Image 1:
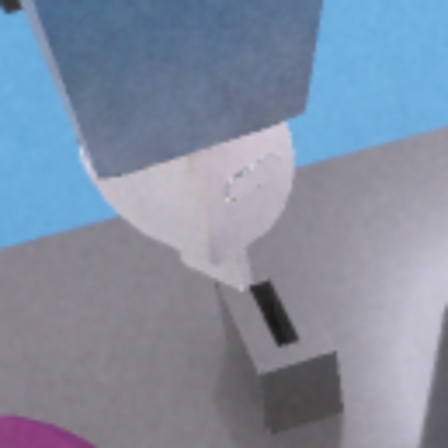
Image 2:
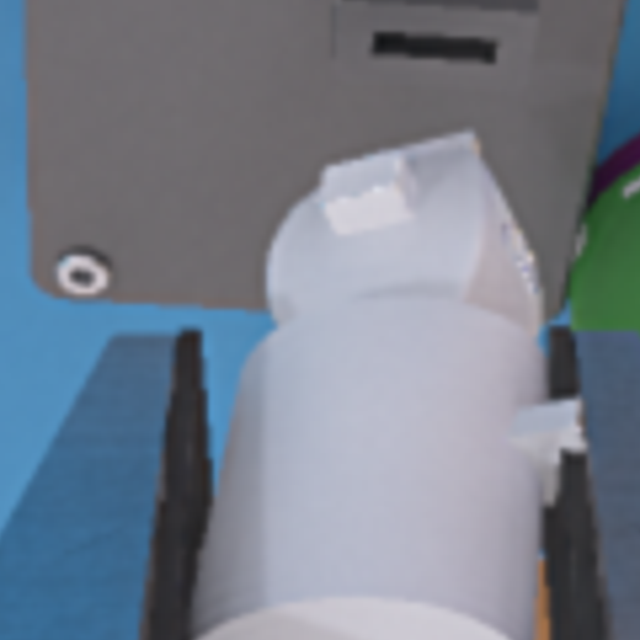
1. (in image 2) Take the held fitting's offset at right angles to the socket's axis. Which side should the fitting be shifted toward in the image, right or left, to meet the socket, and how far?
Right, 1.2 mm

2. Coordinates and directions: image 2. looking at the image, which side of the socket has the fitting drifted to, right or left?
left

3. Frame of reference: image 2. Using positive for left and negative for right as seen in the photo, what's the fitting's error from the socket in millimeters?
+1.2 mm

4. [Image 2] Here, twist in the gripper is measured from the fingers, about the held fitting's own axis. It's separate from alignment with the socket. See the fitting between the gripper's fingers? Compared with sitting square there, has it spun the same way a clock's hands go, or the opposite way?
It has spun the opposite way to a clock's hands, by 22.6°.

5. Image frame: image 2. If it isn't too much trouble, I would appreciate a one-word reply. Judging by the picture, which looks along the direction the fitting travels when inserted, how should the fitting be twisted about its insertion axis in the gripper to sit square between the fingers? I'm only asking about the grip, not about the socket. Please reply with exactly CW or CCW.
CW

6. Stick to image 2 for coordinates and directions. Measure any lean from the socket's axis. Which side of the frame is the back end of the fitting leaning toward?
Left

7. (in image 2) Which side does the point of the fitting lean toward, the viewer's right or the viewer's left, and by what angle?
The viewer's right, 6.5°

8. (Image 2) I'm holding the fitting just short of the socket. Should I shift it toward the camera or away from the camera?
I should shift it toward the camera.

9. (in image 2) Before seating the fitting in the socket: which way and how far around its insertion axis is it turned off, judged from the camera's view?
counterclockwise 27.9°
